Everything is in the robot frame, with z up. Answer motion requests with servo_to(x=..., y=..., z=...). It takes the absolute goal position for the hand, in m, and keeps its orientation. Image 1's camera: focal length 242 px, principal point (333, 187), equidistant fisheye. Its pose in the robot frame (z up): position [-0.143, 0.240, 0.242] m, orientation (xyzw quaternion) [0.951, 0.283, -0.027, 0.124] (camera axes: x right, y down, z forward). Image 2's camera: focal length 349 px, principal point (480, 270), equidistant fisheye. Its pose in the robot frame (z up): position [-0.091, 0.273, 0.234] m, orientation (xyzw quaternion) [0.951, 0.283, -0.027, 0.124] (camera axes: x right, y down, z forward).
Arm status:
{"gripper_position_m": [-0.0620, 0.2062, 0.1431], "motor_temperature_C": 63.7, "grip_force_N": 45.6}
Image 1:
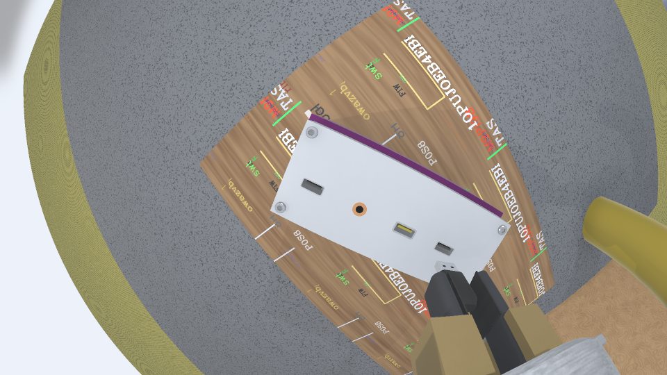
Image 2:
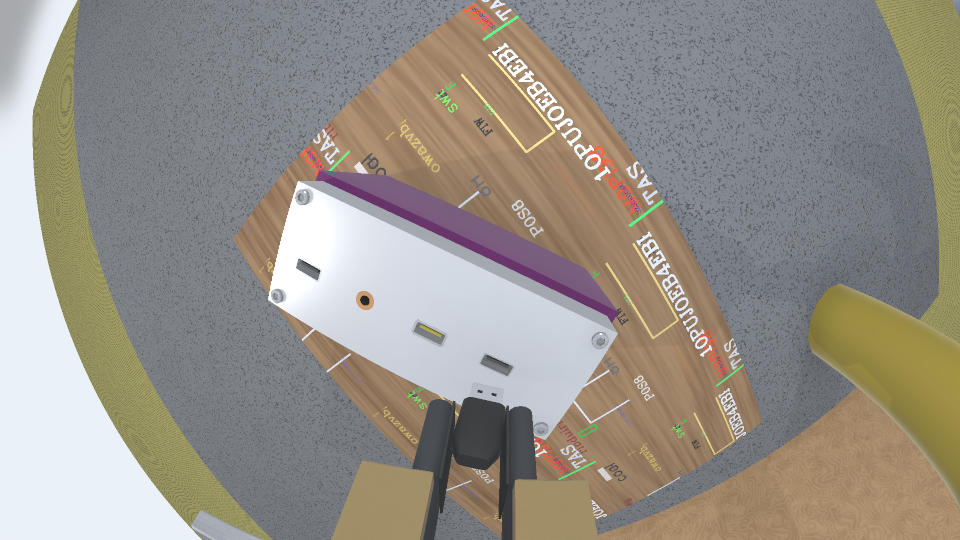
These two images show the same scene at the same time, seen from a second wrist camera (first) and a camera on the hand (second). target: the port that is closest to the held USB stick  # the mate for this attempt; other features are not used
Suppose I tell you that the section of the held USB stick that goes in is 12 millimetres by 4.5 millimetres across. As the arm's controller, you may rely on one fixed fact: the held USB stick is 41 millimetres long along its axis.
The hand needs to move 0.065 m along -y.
servo_to(x=-0.0620, y=0.1412, z=0.1431)
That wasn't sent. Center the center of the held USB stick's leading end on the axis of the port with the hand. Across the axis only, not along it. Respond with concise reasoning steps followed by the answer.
Now at [-0.0620, 0.2062, 0.1431]
Move by [-0.0005, 0.0055, 0.0000]
x: -0.0620 - 0.0005 = -0.0625
y: 0.2062 + 0.0055 = 0.2117
z: 0.1431 + 0.0000 = 0.1431
Final answer: servo_to(x=-0.0625, y=0.2117, z=0.1431)
